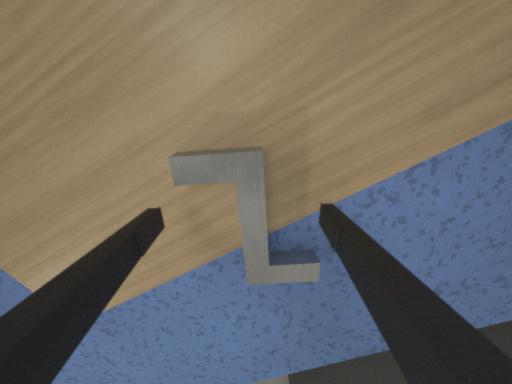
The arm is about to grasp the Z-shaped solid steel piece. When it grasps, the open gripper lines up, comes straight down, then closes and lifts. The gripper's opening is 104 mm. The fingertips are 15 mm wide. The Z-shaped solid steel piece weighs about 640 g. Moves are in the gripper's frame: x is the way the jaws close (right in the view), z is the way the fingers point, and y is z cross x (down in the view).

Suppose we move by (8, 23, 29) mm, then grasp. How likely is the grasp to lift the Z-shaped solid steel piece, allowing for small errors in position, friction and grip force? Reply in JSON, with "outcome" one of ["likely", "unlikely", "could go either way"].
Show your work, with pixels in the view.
Open fingertips: (191, 223) and (315, 220)
Their height above the table: 10 mm
Way in: clear.
The fingers overlap it by 9 mm from their tips.
Width at the pads: 21 mm
Once gripped, the pads press on it head-on.
Weight: about 640 g
Center of mass: (253, 221), 0 mm horizontally from the middle of where it's gripped
The pads can hold that.
Answer: {"outcome": "likely"}

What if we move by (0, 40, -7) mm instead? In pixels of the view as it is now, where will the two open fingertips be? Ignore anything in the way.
(170, 271) and (316, 267)

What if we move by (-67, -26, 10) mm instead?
(60, 177) and (217, 174)

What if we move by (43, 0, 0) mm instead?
(227, 215) and (383, 211)

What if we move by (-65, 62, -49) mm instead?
(31, 360) and (217, 355)

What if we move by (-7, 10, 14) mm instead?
(163, 219) and (302, 216)
